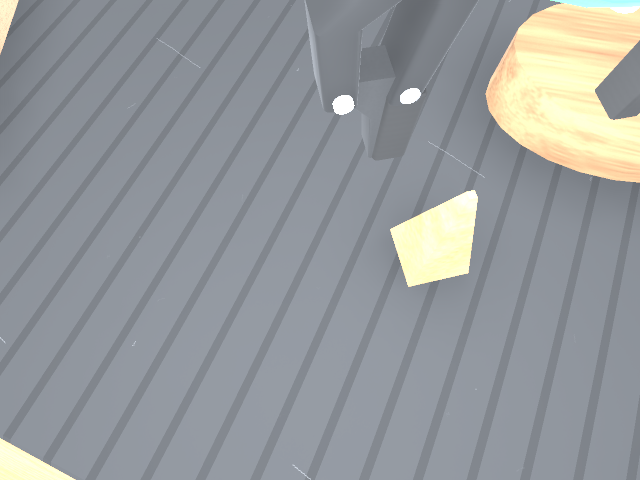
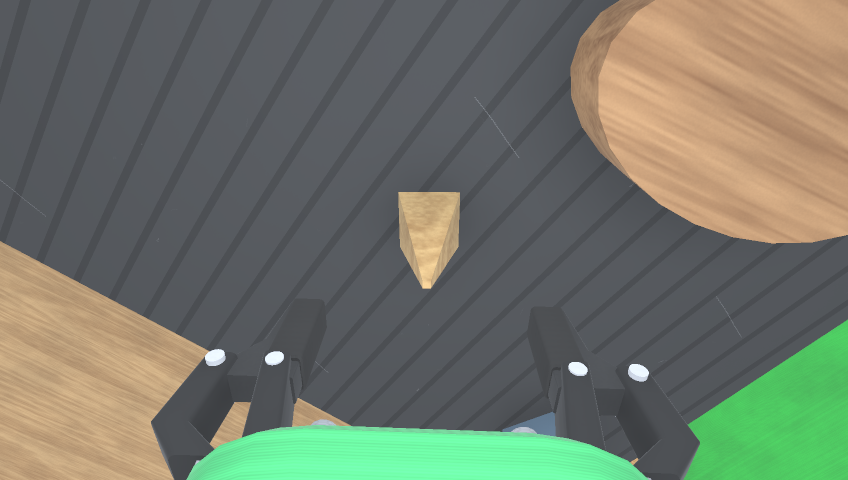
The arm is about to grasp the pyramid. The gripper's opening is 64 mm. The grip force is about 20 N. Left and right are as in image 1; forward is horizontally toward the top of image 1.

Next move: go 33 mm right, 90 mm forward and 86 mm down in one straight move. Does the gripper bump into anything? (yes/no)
yes
